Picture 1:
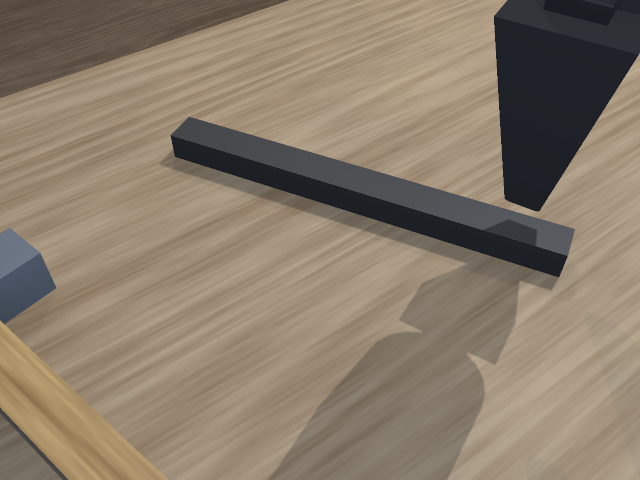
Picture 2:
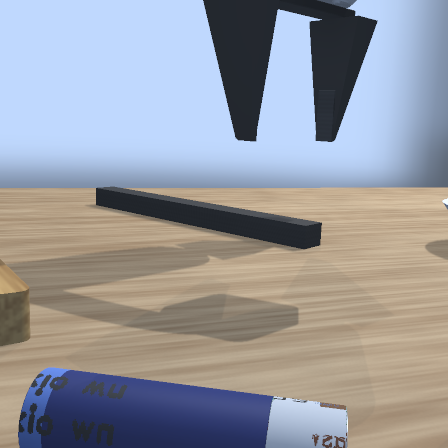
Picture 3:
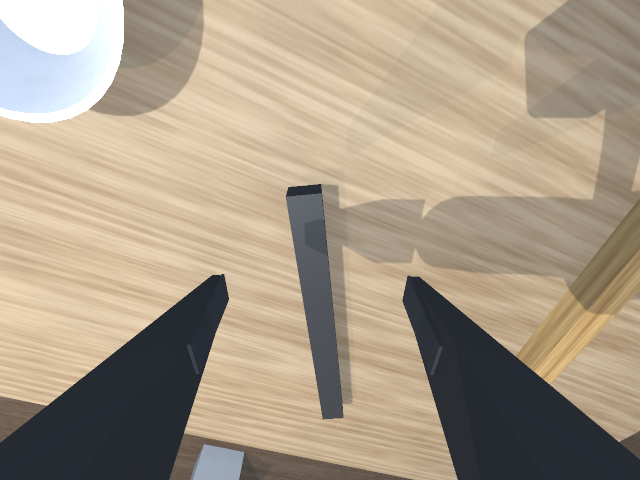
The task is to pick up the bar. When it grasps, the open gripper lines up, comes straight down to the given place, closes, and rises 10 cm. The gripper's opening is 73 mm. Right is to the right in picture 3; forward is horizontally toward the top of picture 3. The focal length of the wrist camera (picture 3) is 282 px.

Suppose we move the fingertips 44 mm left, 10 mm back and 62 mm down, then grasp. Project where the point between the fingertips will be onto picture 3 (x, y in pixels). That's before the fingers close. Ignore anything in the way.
(246, 234)

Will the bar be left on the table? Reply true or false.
true
